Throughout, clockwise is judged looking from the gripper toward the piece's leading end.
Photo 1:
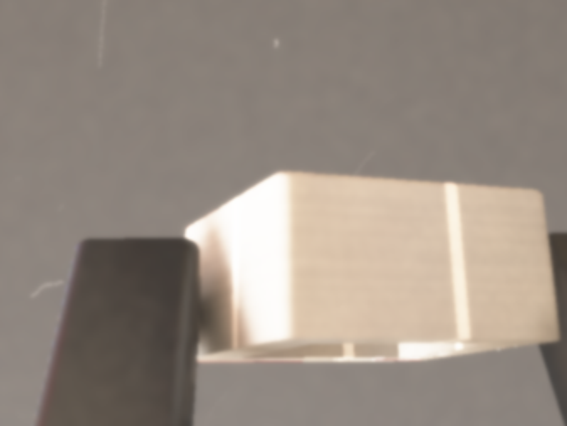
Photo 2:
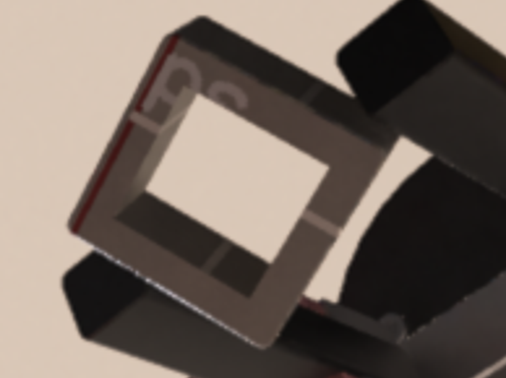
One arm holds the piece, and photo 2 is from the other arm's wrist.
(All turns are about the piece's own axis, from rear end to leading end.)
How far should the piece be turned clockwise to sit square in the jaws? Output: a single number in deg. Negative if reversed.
-21
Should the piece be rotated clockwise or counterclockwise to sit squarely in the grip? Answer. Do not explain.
counterclockwise
